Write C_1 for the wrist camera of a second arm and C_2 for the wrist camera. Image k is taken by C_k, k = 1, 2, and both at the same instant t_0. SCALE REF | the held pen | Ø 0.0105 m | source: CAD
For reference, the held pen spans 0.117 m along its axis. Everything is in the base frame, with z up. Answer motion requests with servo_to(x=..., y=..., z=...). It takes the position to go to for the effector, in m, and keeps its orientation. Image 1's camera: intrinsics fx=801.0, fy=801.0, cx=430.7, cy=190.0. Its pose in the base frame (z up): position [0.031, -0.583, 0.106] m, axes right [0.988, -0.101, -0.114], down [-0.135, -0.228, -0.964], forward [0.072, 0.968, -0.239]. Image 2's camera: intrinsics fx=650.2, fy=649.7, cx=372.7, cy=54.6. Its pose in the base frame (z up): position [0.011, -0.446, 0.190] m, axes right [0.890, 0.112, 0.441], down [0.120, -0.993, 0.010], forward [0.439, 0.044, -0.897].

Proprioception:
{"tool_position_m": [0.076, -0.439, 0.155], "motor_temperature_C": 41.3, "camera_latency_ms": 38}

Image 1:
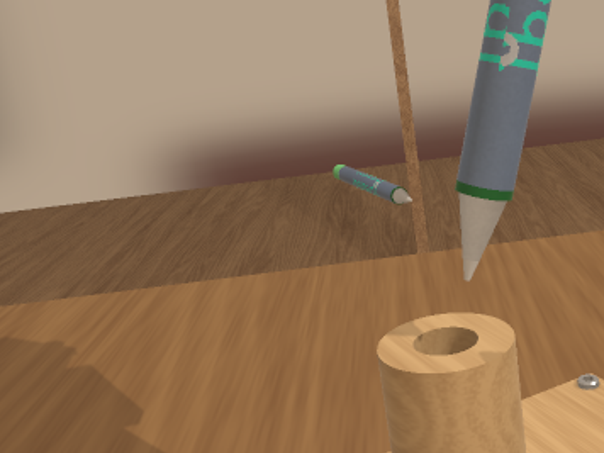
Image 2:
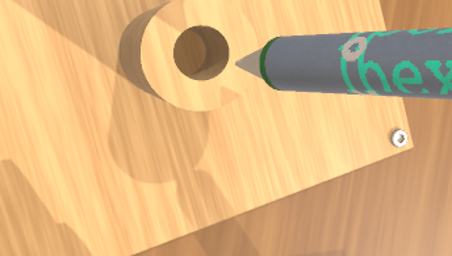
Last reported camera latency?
38 ms
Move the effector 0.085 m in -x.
servo_to(x=-0.009, y=-0.439, z=0.155)
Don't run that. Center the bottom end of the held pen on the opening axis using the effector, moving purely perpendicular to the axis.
servo_to(x=0.071, y=-0.437, z=0.155)
